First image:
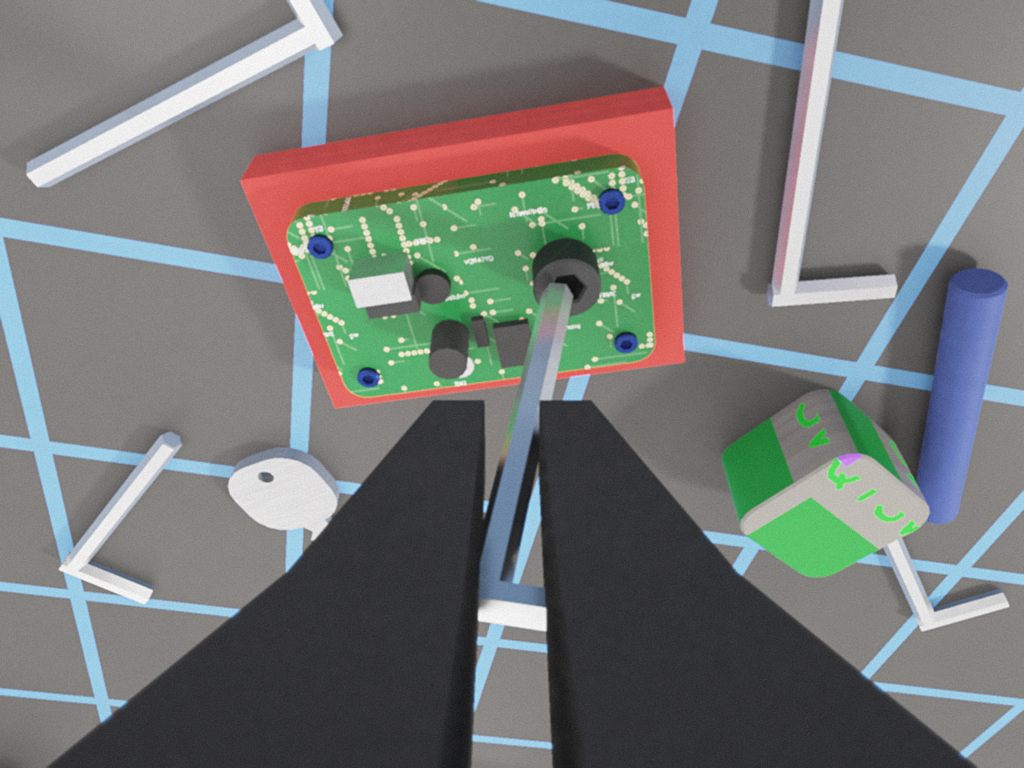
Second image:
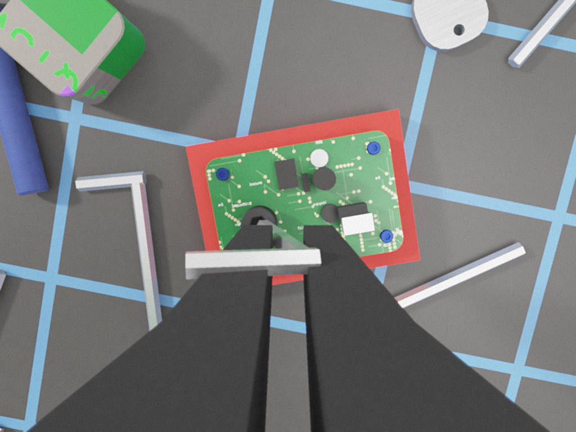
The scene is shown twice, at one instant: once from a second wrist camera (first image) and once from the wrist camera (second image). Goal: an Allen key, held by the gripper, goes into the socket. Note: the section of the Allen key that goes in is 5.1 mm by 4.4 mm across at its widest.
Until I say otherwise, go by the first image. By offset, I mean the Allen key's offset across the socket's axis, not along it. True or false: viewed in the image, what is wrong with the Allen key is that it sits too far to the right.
False
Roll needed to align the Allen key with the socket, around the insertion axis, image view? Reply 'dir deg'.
ccw 9.8
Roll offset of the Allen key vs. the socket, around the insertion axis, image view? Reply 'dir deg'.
cw 9.8
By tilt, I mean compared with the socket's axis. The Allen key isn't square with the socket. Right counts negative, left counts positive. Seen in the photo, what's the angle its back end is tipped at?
10.2°
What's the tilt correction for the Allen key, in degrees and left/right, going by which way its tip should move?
10.2° left
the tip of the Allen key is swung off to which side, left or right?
right
